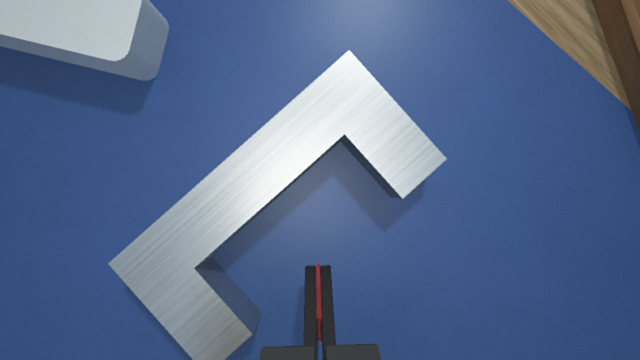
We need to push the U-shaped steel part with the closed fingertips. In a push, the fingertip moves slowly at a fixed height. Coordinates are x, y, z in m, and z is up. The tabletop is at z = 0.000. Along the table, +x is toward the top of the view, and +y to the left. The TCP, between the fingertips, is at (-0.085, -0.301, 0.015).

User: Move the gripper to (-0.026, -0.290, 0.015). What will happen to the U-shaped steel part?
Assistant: It slides, and turns counterclockwise by about 20° (seen from above).
